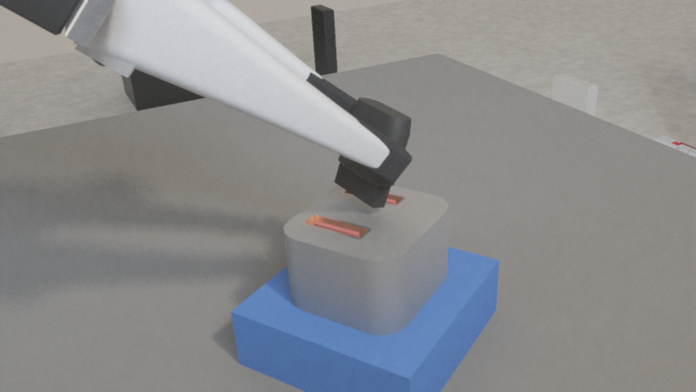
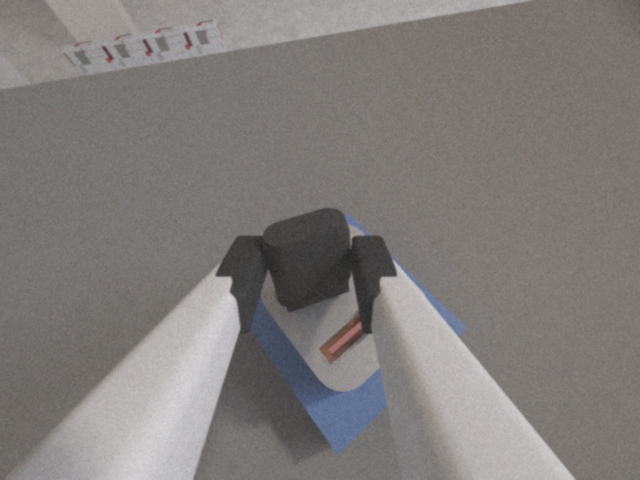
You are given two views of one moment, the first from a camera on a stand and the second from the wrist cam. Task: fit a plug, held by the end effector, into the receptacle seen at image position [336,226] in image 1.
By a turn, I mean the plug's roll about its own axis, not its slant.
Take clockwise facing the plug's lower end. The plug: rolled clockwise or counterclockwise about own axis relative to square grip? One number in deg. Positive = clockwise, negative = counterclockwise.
+19.0
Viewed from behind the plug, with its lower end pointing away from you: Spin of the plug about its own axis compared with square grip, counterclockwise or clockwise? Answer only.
counterclockwise
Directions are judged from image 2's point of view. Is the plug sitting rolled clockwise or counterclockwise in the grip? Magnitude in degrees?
19.0 degrees counterclockwise
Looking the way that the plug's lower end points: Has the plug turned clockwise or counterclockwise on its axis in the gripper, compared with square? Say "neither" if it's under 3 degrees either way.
counterclockwise
